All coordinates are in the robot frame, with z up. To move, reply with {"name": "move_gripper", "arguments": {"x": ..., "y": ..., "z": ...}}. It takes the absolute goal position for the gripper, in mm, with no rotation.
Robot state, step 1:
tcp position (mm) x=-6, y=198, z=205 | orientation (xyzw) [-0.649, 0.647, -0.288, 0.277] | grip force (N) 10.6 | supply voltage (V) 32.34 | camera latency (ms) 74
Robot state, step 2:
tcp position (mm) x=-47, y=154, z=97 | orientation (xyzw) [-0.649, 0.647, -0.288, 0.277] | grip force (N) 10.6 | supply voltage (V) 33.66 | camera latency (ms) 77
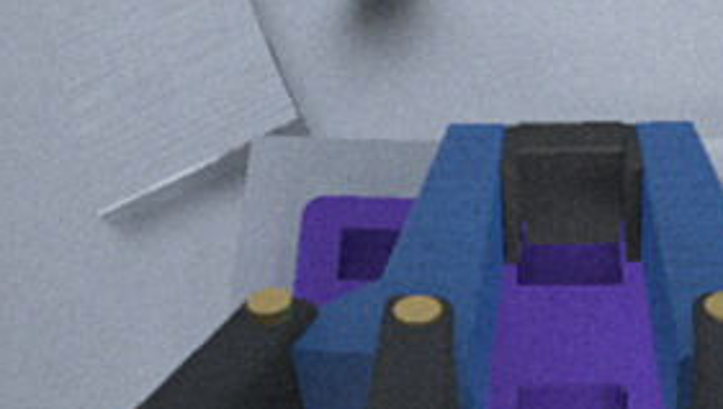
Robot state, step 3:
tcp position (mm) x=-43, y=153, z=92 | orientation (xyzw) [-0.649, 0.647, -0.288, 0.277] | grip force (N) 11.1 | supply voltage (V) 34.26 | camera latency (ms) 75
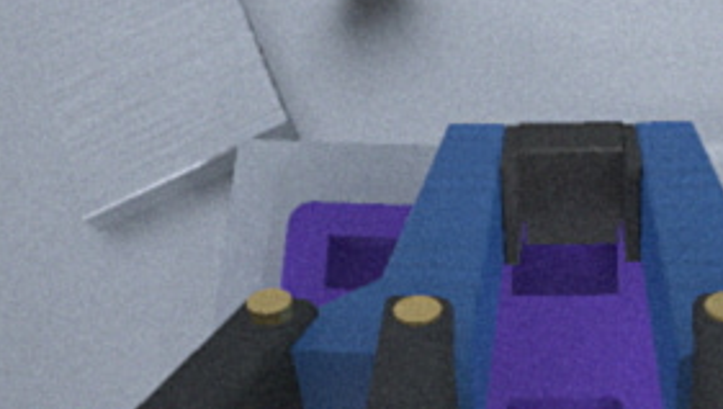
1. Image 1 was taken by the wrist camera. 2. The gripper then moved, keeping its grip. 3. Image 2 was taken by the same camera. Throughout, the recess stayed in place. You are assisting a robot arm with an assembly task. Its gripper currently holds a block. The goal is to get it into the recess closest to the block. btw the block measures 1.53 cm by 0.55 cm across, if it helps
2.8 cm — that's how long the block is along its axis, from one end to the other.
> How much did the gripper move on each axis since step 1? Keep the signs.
x=-37, y=-45, z=-113

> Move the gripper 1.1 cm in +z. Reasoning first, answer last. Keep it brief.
Now at x=-43, y=153, z=92
Move by x=0, y=0, z=11
x: -43 + 0 = -43
y: 153 + 0 = 153
z: 92 + 11 = 103
Answer: {"name": "move_gripper", "arguments": {"x": -43, "y": 153, "z": 103}}
